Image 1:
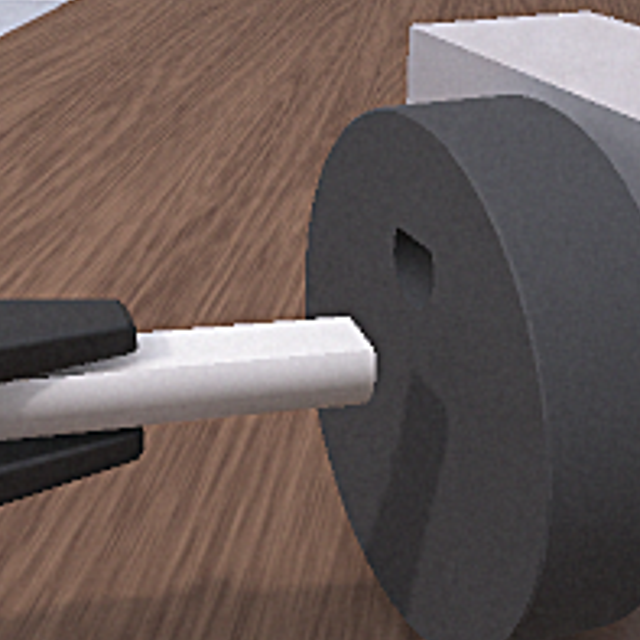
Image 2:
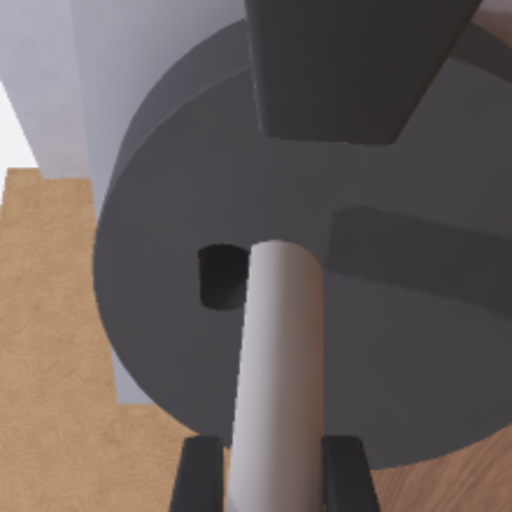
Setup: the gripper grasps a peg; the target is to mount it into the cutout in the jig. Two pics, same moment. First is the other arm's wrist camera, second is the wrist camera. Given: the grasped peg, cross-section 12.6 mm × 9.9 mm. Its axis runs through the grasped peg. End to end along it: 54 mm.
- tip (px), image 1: [359, 356]
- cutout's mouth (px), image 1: [413, 263]
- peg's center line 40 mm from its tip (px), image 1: [57, 383]
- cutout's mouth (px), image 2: [223, 277]
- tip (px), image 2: [277, 276]
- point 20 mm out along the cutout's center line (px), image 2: [216, 365]
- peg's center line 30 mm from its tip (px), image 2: [267, 451]
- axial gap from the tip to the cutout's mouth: 12 mm
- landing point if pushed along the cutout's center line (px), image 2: [276, 229]
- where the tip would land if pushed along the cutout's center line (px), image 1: [438, 342]
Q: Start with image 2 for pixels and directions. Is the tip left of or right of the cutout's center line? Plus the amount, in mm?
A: right, 8 mm
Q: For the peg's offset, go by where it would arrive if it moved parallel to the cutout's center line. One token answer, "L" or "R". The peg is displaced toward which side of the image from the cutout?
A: R
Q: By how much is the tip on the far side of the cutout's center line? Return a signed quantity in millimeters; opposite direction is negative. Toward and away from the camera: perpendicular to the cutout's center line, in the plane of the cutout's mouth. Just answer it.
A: -9
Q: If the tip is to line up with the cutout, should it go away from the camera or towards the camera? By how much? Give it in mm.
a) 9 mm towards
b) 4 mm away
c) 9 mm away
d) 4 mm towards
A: c
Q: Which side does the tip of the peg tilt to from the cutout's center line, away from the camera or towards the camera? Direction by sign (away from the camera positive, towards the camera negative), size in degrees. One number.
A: -4
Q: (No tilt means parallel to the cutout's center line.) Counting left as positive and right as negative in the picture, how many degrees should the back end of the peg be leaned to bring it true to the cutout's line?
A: -2°
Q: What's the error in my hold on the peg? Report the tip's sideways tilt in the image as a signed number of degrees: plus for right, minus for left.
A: 2°
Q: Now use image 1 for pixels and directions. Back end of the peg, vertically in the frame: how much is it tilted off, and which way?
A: 4°, up
